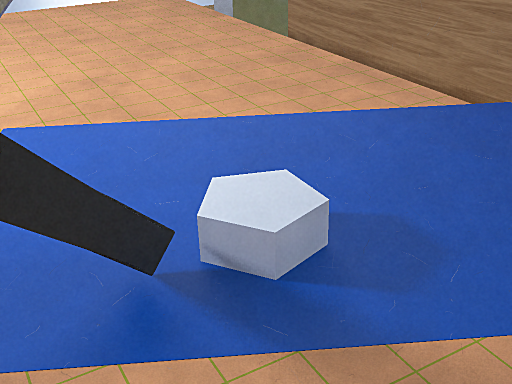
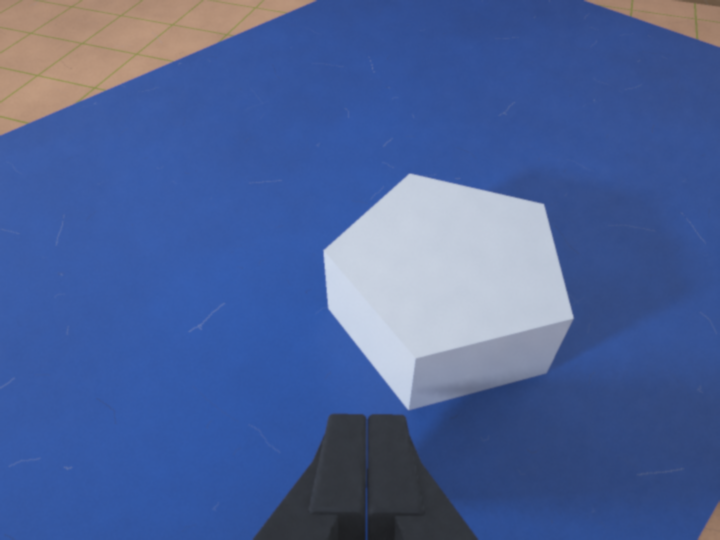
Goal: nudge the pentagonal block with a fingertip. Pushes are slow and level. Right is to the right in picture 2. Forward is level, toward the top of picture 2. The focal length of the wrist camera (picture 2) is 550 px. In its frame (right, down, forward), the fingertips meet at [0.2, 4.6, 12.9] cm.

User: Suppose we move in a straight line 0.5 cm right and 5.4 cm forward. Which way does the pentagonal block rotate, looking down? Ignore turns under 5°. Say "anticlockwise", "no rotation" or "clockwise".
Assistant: clockwise
